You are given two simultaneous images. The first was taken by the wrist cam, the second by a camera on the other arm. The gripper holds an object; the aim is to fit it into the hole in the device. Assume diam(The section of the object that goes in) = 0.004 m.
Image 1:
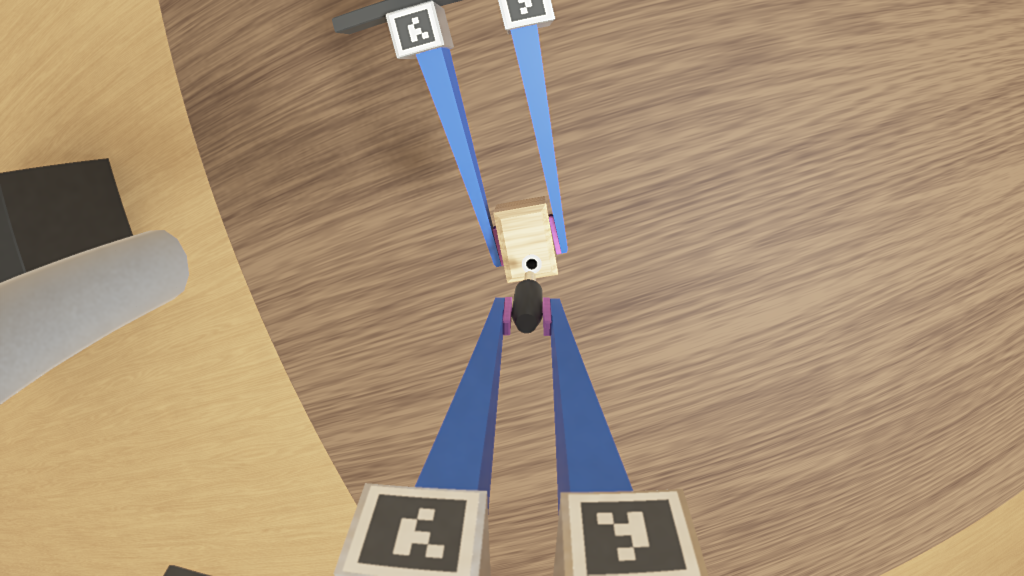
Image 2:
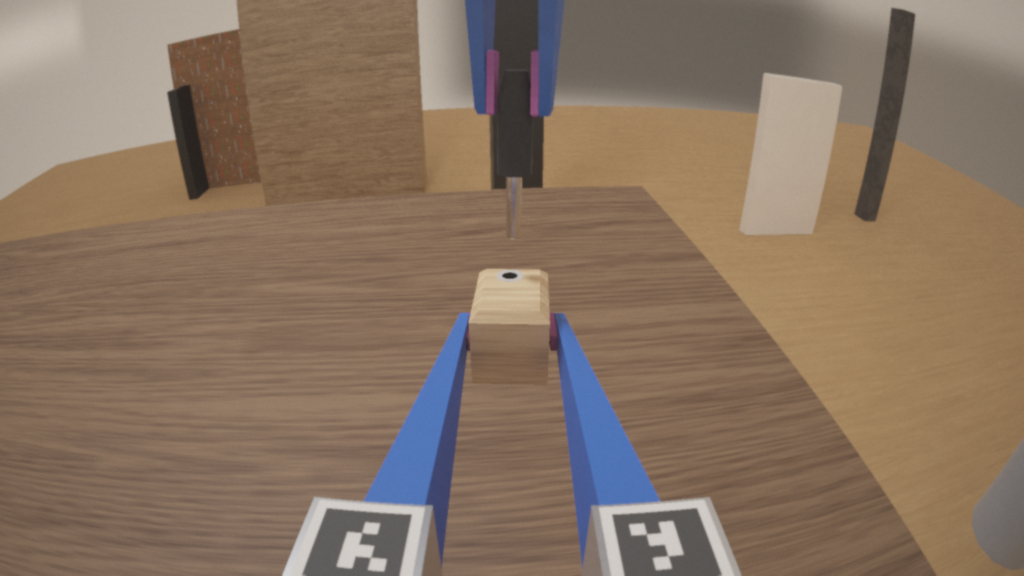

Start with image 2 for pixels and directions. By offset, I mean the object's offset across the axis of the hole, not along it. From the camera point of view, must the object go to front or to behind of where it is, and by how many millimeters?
To front, 1 mm

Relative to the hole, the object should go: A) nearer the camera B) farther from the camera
A

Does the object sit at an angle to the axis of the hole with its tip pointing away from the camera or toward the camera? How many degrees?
0°
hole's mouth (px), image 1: (531, 264)
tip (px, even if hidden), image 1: (529, 275)
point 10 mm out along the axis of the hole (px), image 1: (531, 271)
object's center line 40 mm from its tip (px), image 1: (526, 317)
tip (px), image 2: (513, 237)
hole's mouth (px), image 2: (509, 275)
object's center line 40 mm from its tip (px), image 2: (515, 87)
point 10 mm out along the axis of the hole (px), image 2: (509, 242)
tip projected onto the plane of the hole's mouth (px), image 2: (513, 274)
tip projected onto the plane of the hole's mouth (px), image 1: (529, 267)

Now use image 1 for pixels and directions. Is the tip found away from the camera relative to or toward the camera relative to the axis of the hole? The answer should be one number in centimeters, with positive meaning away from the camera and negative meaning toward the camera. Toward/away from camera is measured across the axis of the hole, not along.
+0.1

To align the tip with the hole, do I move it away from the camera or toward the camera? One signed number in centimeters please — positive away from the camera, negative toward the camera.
-0.1
